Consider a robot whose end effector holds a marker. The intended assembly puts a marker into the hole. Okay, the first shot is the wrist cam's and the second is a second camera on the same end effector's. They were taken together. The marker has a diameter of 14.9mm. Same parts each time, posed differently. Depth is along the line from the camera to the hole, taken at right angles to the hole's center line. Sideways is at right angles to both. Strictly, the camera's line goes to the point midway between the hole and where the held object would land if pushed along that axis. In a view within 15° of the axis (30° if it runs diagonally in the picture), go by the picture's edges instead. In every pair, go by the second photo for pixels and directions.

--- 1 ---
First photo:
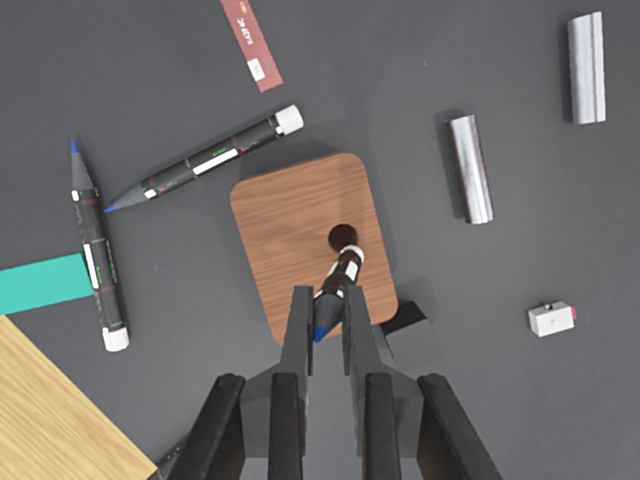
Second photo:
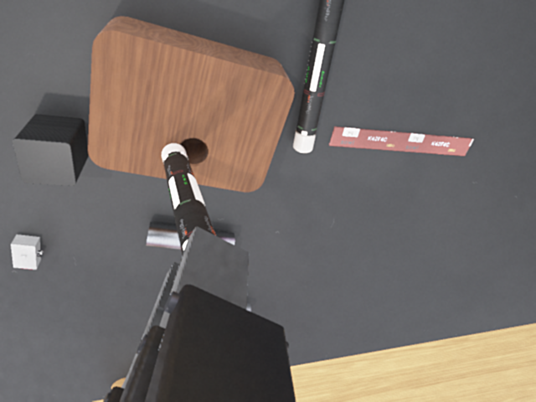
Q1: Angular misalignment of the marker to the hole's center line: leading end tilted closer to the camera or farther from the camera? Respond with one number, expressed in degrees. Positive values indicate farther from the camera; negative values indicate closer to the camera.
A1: 10

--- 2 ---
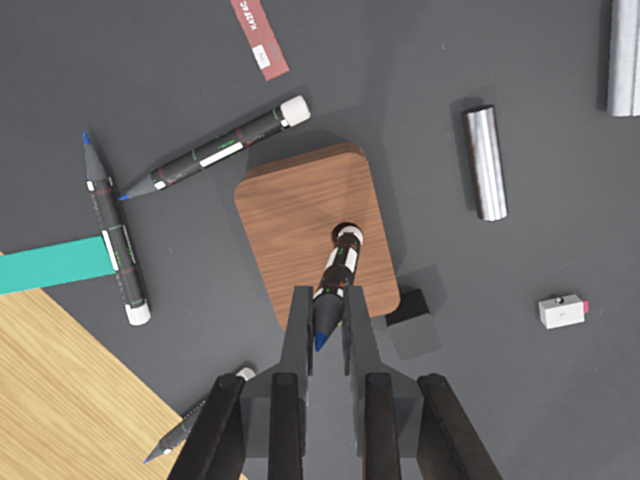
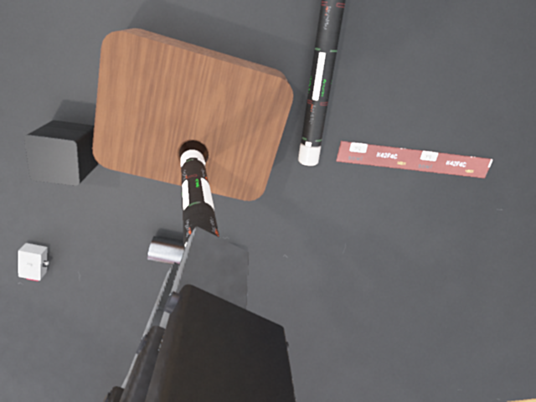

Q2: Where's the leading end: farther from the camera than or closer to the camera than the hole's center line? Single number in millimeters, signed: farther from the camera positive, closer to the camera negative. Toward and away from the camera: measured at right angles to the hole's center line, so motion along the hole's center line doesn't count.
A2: 3

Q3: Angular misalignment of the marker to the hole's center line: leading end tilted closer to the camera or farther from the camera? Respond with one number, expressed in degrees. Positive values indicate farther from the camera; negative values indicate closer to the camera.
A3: 5
